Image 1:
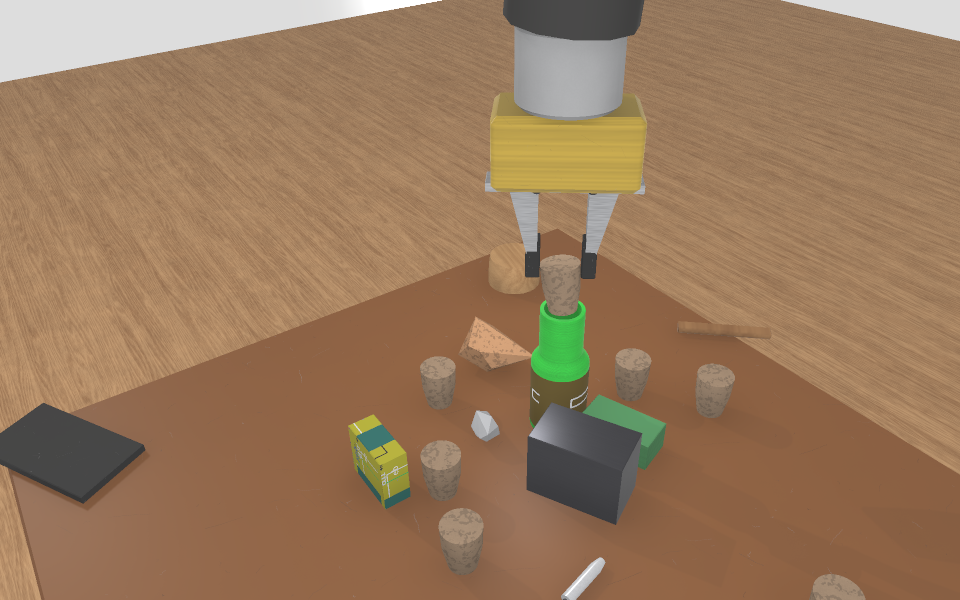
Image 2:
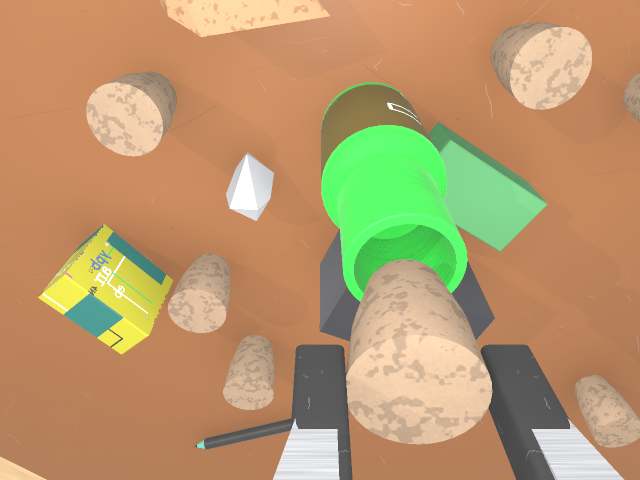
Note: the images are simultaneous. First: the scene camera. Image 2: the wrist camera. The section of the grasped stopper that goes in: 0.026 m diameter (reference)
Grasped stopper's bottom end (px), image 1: (562, 308)
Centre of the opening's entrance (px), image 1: (562, 308)
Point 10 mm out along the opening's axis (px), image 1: (563, 296)
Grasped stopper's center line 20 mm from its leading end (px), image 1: (561, 283)
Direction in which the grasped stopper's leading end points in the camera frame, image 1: [0.11, 0.88, 0.47]
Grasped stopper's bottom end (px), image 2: (404, 292)
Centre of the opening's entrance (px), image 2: (404, 268)
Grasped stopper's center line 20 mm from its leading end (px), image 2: (410, 342)
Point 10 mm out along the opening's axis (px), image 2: (411, 292)
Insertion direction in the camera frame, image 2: [0.00, -0.54, 0.84]
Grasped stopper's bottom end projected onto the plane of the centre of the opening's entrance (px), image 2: (402, 284)
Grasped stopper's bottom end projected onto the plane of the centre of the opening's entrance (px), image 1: (562, 313)
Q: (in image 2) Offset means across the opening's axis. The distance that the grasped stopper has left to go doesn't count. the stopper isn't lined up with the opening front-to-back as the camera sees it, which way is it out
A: back, away from the camera
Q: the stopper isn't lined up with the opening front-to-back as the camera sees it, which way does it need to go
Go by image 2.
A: forward, toward the camera
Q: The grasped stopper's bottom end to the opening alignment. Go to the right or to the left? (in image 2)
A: Right
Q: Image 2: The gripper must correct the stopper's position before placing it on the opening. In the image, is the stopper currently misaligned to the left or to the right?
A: To the left
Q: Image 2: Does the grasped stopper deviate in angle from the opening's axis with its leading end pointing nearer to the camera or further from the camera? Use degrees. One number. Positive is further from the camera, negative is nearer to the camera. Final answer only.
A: 7
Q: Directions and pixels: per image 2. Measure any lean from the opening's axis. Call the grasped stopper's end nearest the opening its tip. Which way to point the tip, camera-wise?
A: Toward the camera.
